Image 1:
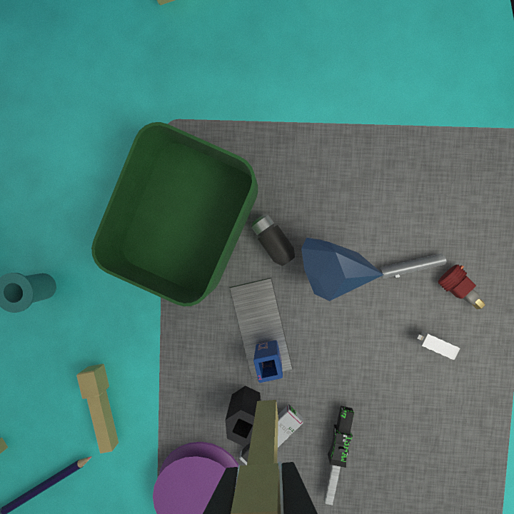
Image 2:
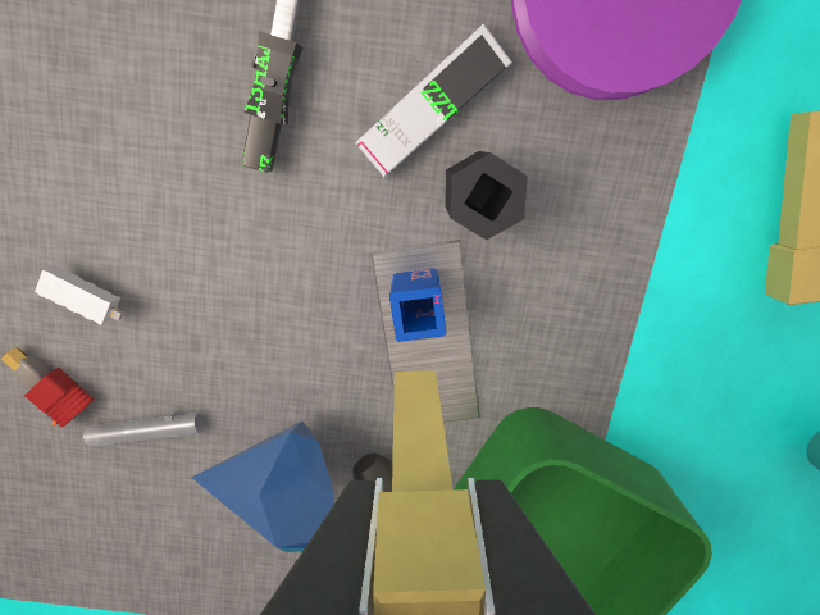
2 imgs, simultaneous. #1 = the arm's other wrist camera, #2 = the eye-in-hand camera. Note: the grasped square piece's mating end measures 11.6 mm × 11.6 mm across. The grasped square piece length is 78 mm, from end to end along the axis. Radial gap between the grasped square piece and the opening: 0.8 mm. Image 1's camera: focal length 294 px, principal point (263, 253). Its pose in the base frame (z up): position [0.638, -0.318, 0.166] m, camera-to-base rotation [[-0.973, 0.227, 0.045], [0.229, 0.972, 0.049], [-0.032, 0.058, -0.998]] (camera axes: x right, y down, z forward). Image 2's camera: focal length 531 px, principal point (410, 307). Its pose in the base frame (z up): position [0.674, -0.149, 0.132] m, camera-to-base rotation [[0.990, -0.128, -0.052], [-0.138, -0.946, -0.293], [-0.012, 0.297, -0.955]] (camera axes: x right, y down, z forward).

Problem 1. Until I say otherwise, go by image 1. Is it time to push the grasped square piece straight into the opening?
Not yet. Twist the grasped square piece 7 degrees anticlockwise, as seen from its back end. Shift the grasped square piece 0.1 cm to the left and 0.3 cm further from the camera. Then push it straight in.

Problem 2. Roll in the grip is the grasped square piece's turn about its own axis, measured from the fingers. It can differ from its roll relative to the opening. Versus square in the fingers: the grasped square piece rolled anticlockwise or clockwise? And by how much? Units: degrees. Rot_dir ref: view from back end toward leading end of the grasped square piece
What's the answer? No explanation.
0 degrees
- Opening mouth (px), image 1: (268, 368)
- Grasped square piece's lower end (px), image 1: (267, 409)
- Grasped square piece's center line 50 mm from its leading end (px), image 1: (261, 474)
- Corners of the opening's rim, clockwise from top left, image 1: (258, 362), (274, 359), (277, 374), (262, 378)
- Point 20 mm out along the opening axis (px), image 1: (267, 380)
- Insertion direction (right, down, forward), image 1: [0.03, -0.06, 1.00]
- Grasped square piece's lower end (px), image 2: (415, 389)
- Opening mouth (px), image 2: (418, 315)
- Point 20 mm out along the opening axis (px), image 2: (418, 332)
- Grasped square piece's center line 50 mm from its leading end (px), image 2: (422, 508)
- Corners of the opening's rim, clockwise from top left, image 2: (399, 301), (432, 297), (436, 328), (403, 333)
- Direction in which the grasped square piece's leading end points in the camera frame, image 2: [-0.02, -0.32, 0.95]
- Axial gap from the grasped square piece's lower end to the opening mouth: 6.1 cm
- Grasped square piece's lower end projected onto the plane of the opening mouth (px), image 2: (415, 321)
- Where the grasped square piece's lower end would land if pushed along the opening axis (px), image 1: (269, 365)
